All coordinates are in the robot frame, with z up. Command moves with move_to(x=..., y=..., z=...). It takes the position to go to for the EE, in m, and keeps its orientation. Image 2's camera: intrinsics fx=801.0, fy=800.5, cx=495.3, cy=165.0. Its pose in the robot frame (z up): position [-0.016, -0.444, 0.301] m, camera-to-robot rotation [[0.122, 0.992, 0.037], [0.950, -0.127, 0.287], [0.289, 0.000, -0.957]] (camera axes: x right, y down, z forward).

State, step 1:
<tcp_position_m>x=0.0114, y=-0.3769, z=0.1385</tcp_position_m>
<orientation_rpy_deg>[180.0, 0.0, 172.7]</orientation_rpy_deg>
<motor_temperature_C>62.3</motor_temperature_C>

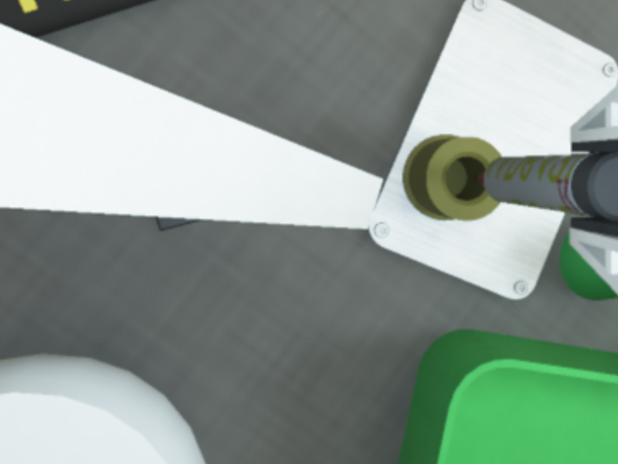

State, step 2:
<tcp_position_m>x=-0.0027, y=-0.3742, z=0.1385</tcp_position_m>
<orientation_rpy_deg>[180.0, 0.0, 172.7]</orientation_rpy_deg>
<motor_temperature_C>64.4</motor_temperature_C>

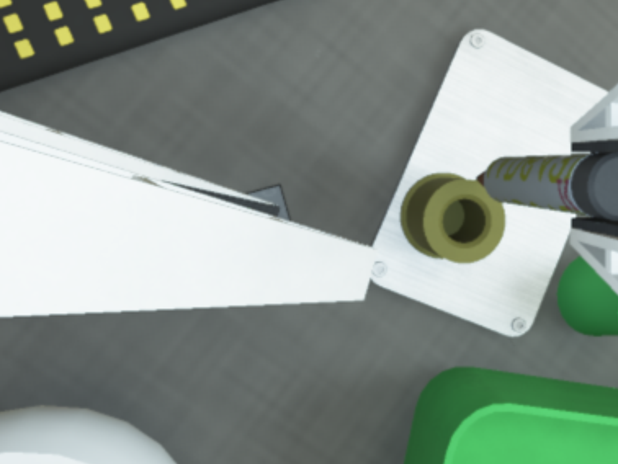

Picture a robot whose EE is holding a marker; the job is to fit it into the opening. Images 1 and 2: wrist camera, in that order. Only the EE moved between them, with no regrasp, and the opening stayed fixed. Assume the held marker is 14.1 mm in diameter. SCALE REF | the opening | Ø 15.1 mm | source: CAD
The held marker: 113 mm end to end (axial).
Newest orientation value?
[180.0, 0.0, 172.7]

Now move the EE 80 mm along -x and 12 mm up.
move_to(x=-0.0827, y=-0.3742, z=0.1505)
